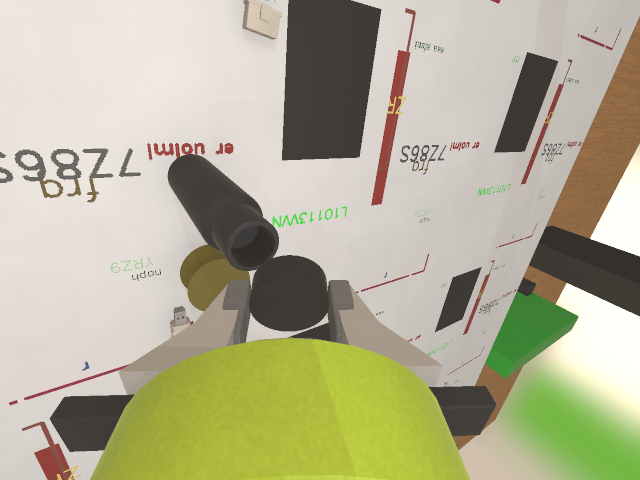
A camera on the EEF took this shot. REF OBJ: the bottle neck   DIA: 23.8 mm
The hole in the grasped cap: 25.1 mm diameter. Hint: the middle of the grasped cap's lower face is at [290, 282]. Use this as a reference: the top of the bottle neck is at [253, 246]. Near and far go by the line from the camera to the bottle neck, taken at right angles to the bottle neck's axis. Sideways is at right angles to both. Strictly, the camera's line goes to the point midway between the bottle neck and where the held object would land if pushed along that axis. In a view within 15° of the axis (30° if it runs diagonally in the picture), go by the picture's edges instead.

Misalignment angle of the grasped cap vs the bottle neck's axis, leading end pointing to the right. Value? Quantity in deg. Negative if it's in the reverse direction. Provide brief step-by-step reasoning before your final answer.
Leading end at [290, 282]
10 mm back along its center line: [289, 302]
If it were straight, that would be at [302, 296]
The difference has a component of 13.2 px to the left
At about 2.77 px/mm, that's 13.2 / 2.77 = 4.8 mm
Its rear end leans asin(4.8 / 10) = 29° that way, so its leading end points to the right
So: 29
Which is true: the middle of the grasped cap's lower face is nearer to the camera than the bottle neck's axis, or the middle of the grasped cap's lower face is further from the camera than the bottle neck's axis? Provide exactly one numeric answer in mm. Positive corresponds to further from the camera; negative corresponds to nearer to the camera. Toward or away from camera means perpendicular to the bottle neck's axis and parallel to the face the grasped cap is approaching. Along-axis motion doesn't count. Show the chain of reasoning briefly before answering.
Leading end at [290, 282], bottle neck at [253, 246]
Gap along the axis ≈ 20.7 mm
Pushed straight on, it lands at [268, 258]
Its miss has a component of 18.2 px further from the camera
Scale that way ≈ 1.88 px/mm
Offset = 18.2 / 1.88 = 9.7 mm
So: 9.7
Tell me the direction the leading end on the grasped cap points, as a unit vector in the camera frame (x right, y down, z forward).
[-0.06, -0.60, 0.80]
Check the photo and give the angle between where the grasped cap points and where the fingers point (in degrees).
7°
